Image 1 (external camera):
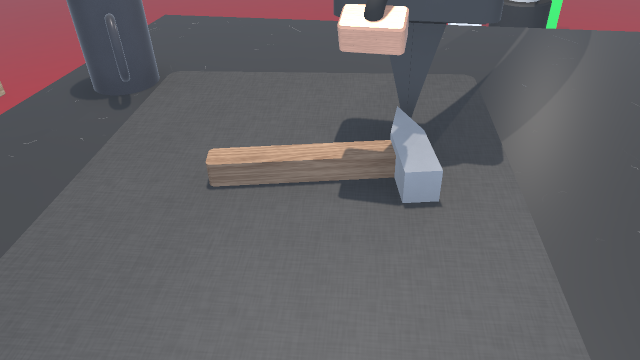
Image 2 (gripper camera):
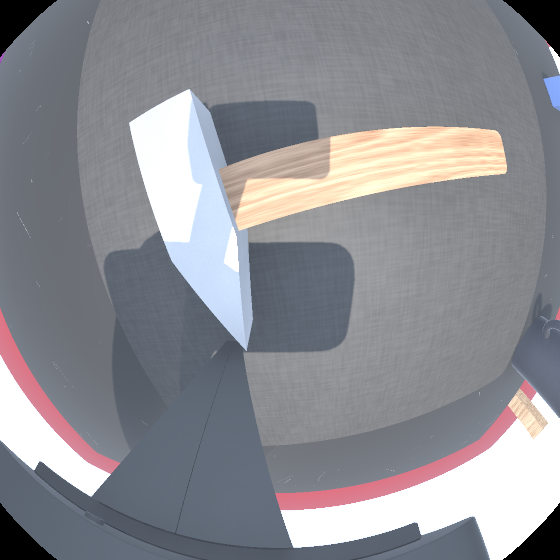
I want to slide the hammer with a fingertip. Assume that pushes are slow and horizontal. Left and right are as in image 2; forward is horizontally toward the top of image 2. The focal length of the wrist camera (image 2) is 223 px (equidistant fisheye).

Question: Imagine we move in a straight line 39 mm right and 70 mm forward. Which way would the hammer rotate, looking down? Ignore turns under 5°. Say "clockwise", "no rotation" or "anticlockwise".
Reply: anticlockwise
